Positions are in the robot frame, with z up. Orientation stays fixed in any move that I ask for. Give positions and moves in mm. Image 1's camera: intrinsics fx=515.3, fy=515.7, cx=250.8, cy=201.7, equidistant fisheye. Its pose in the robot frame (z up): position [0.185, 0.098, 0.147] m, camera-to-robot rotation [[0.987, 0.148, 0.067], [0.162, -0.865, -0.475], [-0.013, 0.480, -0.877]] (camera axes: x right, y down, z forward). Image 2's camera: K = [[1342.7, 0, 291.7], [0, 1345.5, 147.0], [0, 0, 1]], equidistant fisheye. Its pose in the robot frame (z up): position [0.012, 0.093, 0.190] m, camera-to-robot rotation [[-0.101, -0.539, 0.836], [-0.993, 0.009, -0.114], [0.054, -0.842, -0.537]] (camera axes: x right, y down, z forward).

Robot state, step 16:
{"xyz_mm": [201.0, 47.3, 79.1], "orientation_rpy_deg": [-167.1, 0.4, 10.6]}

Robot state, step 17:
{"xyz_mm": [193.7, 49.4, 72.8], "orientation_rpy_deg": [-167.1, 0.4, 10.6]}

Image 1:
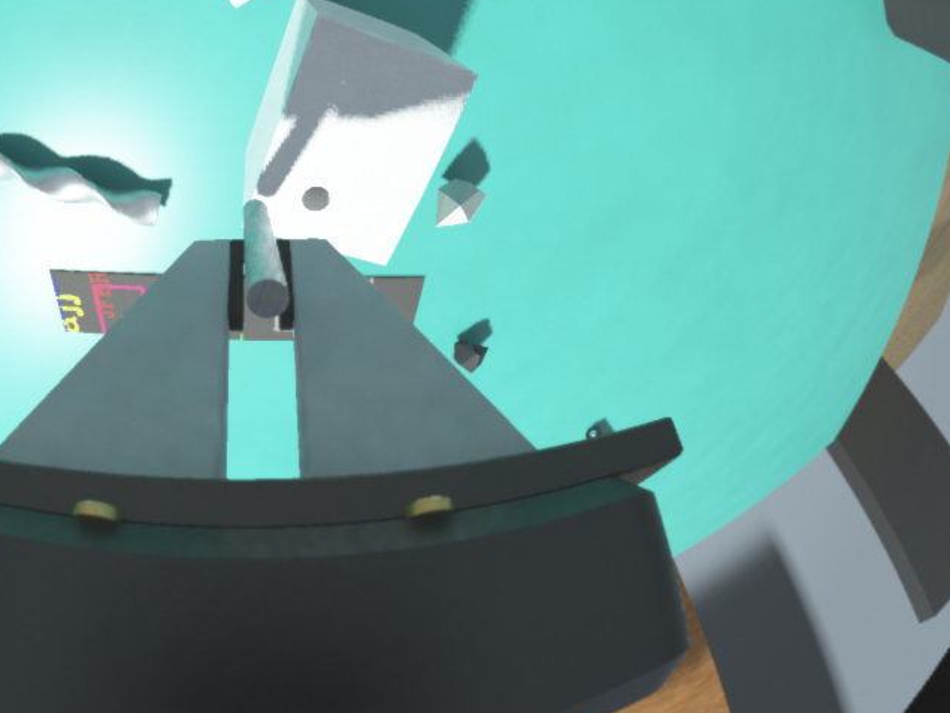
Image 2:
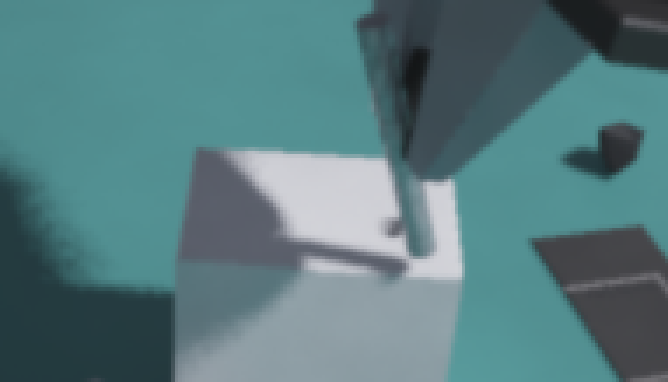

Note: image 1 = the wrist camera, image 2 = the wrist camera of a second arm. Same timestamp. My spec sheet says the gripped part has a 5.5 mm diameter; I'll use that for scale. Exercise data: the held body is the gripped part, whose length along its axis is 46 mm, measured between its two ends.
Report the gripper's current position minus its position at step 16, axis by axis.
[-7.3, 2.1, -6.3]
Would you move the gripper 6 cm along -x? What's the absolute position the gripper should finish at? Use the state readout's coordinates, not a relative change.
[133.7, 49.4, 72.8]
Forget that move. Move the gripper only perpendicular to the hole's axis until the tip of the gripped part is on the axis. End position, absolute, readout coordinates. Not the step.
[206.9, 52.1, 72.8]
